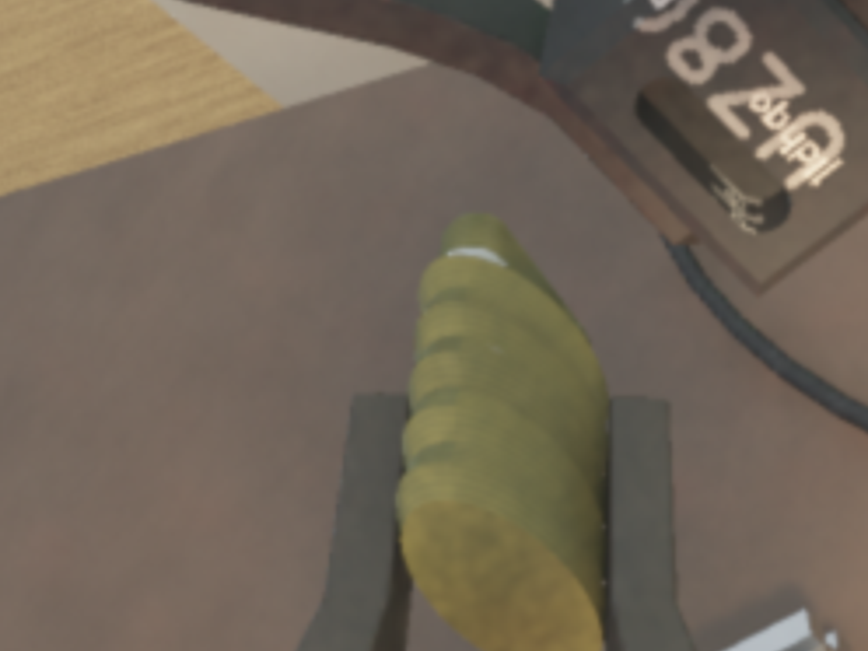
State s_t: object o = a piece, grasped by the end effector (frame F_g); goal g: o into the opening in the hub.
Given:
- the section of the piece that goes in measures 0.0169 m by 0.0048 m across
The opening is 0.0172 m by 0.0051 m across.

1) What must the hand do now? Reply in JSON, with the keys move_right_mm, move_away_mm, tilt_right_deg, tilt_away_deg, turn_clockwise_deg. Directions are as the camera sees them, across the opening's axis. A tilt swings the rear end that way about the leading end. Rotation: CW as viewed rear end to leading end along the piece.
{"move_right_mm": 14.5, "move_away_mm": -0.7, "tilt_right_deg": -3, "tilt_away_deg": -13, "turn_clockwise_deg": -14}
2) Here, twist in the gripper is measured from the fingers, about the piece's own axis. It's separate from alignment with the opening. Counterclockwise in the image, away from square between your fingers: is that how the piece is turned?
Yes
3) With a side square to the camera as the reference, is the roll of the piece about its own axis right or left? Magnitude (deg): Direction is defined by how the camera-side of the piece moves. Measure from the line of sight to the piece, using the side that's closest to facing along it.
32.3° left
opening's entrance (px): (713, 156)
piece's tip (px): (518, 289)
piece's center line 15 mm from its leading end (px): (511, 443)
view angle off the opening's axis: 25.0°
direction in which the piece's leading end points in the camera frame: [0.02, -0.60, 0.80]
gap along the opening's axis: 23.4 mm
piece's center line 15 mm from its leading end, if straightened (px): (501, 401)
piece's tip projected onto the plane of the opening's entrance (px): (540, 153)
